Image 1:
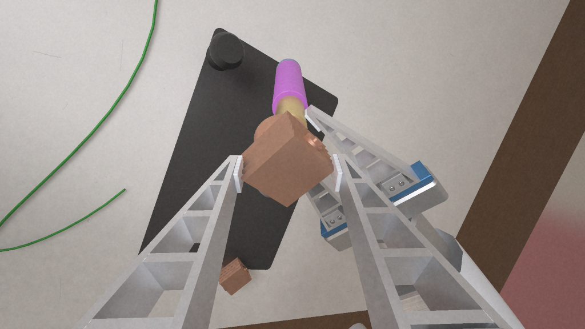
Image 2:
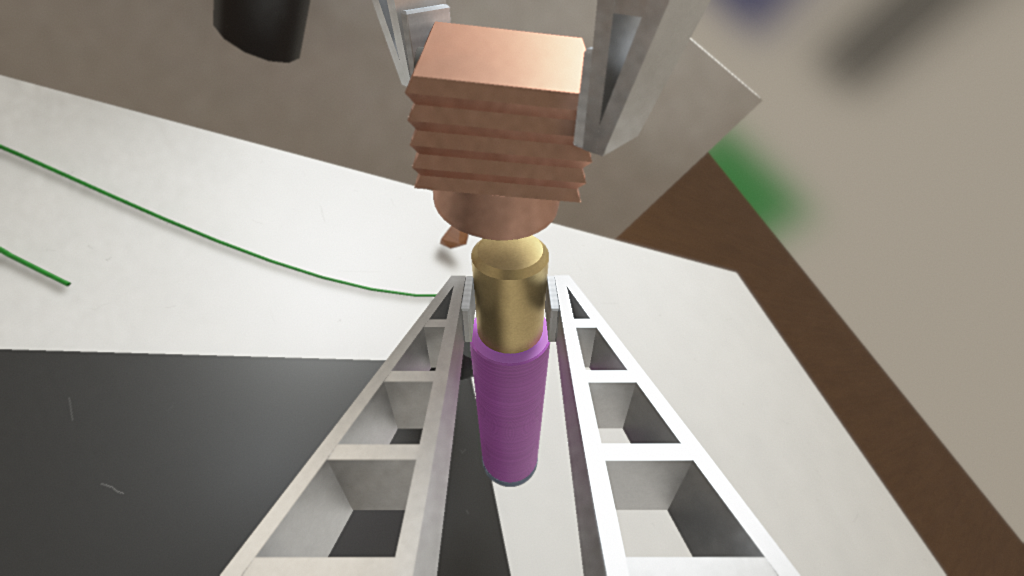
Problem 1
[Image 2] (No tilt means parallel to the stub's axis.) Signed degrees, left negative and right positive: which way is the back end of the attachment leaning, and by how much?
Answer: +6°

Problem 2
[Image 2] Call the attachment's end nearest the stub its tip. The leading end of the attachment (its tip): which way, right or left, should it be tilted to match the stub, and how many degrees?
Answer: Right, 6°

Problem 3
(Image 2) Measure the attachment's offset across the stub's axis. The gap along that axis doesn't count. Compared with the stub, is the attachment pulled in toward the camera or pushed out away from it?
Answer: Pushed out

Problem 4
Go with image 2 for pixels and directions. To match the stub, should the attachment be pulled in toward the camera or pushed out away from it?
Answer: Pulled in

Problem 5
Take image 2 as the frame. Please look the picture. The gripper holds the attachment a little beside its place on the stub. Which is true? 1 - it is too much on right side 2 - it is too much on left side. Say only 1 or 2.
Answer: 2

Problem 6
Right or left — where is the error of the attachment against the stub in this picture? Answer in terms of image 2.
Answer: Left

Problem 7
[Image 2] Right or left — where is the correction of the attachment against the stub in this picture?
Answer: Right

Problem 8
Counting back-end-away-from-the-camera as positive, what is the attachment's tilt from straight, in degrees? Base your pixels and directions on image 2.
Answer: -6 degrees
